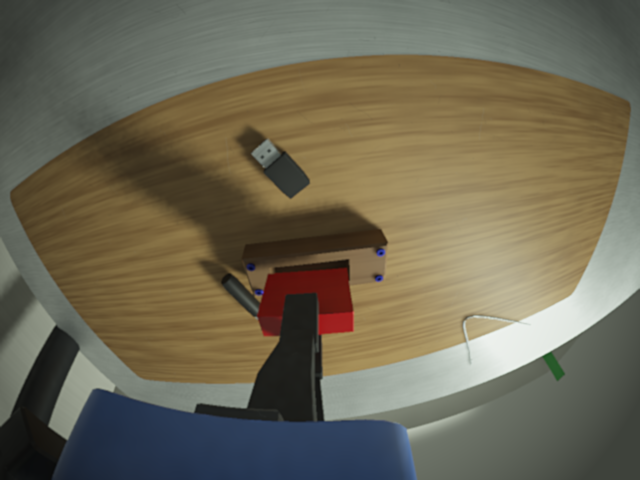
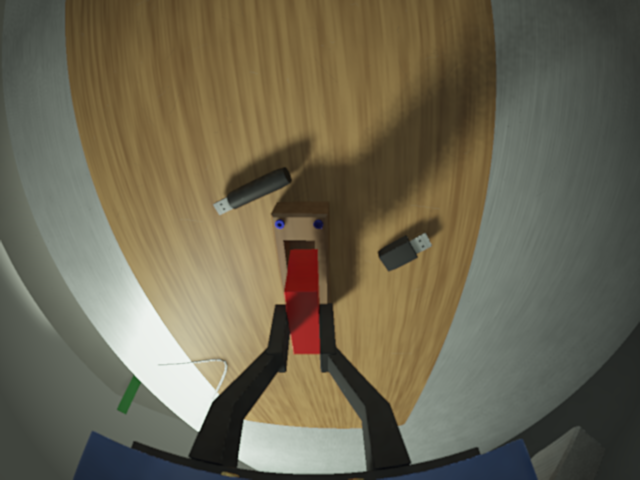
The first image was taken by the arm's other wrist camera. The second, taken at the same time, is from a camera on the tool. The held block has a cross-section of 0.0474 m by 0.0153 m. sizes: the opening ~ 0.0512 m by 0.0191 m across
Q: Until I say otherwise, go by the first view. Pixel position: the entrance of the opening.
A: (310, 274)

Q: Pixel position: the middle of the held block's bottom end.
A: (308, 281)

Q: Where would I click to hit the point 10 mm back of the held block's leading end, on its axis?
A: (307, 291)

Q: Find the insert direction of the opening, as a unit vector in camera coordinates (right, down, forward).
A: [-0.09, -0.52, 0.85]

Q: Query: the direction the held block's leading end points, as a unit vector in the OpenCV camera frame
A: [-0.01, -0.45, 0.89]

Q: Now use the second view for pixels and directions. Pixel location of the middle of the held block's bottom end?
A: (306, 282)

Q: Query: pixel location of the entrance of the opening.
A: (301, 273)

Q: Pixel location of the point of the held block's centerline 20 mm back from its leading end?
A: (305, 304)

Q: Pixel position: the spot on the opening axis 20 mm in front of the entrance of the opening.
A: (297, 294)

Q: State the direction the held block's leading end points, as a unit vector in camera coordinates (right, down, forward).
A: [-0.01, -0.45, 0.89]

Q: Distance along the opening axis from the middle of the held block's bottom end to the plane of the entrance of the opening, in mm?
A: 10.5 mm

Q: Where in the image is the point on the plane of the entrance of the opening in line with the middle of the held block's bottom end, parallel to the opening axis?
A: (308, 271)

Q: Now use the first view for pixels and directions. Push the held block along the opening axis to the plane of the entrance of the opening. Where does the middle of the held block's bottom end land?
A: (307, 270)

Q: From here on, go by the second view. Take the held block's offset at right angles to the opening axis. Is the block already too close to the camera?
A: Yes

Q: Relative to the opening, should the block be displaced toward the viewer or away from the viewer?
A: Away from the viewer

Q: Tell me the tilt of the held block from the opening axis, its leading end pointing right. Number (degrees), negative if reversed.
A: -4.0

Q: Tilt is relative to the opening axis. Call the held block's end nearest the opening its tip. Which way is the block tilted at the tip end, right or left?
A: Left

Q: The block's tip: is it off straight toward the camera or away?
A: Away, by 4.8°.
